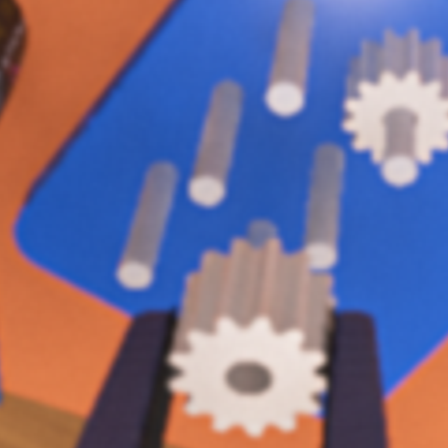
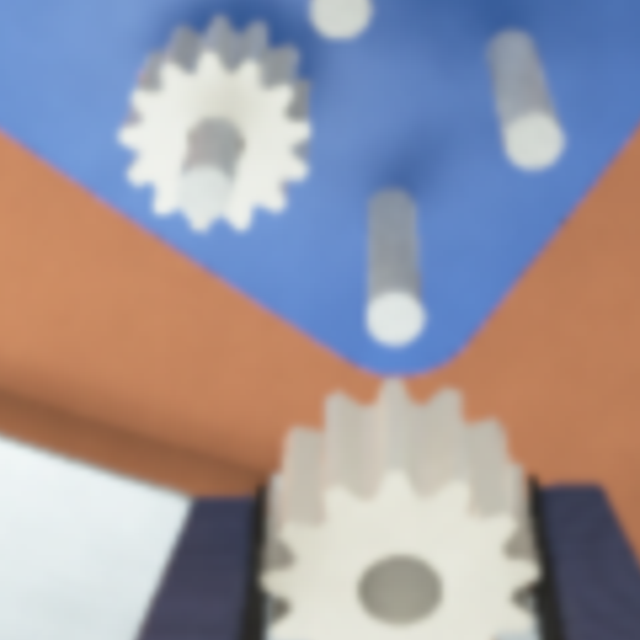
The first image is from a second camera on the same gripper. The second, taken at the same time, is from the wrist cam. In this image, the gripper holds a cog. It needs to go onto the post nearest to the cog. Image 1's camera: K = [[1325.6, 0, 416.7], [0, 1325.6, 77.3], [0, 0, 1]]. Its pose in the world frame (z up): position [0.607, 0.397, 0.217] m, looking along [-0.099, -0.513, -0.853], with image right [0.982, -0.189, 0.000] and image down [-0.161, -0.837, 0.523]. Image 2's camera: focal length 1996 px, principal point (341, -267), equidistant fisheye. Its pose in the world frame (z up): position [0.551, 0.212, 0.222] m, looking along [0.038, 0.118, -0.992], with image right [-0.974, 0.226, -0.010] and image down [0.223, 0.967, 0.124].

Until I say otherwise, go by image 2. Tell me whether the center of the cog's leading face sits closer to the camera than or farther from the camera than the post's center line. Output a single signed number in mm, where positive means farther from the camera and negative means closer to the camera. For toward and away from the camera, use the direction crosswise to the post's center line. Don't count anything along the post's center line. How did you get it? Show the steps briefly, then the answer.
Image 2: leading end at (397, 490), post at (395, 318)
Image 1: leading end at (261, 295), post at (284, 98)
Let g be the gap along the axis, d the offset away from image 2's camera, and s the offset to the right in image 2
s ≈ -0.3 mm
In image 2 it looks 13.6 mm out along the axis: 0.41 g + 0.91 d = 13.6
In image 1 it looks 26.0 mm out along the axis: 0.54 g - 0.83 d + 0.16 s = 26.0
Solving: g = 42.1 mm, d = -4.0 mm
Final answer: -4.0
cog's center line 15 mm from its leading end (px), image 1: (249, 377)
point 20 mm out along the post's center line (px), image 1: (273, 173)
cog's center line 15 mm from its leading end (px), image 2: (400, 590)
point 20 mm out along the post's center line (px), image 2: (398, 408)
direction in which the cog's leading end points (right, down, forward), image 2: [0.01, -0.12, 0.99]
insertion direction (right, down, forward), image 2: [0.01, -0.12, 0.99]
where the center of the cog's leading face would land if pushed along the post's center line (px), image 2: (390, 283)
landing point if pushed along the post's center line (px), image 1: (288, 119)
